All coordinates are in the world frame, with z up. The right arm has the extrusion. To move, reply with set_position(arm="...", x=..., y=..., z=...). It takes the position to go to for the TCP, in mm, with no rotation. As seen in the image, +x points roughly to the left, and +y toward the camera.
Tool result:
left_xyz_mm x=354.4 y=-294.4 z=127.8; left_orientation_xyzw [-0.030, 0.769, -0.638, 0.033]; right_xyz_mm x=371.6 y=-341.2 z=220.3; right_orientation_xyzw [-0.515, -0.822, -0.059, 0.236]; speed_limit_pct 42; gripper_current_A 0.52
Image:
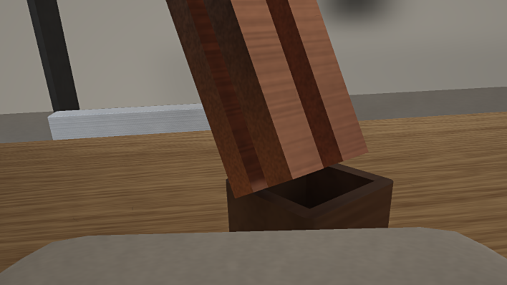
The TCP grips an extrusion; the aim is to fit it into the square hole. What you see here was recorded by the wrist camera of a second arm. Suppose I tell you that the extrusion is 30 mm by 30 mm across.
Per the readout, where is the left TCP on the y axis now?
-294.4 mm
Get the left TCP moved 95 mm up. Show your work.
Now at x=354.4 y=-294.4 z=127.8
Move by x=0.0 y=0.0 z=95.0
x: 354.4 + 0.0 = 354.4
y: -294.4 + 0.0 = -294.4
z: 127.8 + 95.0 = 222.8
=> set_position(arm="left", x=354.4, y=-294.4, z=222.8)
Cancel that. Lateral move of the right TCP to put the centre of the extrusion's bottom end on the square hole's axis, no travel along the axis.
set_position(arm="right", x=368.2, y=-356.5, z=220.3)
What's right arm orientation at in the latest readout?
[-0.515, -0.822, -0.059, 0.236]
